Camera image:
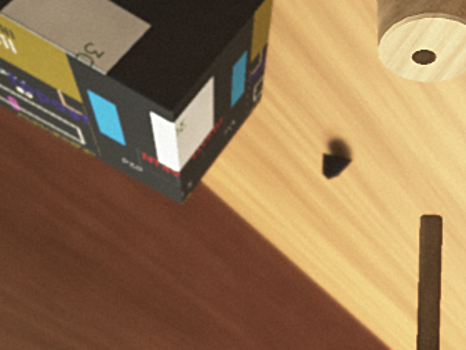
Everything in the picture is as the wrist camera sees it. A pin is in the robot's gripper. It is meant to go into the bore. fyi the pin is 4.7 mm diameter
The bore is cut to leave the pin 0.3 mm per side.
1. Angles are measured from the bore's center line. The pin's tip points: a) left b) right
b
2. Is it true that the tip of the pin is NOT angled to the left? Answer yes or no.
yes
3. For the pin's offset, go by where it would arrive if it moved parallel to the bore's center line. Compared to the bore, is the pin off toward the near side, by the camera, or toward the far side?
Toward the far side, 4.0 mm.
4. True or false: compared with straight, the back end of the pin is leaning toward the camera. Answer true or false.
false
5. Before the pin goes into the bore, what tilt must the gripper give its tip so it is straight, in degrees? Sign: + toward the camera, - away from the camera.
-12°
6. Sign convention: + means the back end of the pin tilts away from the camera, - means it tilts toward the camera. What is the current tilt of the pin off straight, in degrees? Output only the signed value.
+12
